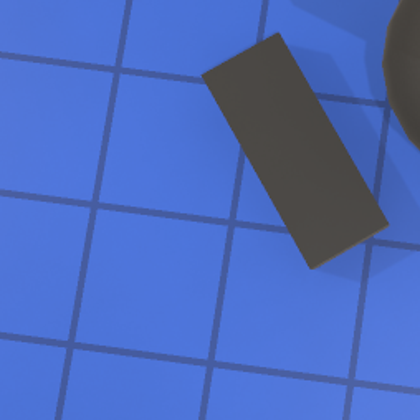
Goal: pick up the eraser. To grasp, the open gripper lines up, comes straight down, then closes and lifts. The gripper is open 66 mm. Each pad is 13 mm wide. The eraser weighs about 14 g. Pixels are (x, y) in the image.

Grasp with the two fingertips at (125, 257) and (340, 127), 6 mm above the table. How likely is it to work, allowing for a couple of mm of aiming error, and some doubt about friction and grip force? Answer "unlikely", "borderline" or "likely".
borderline
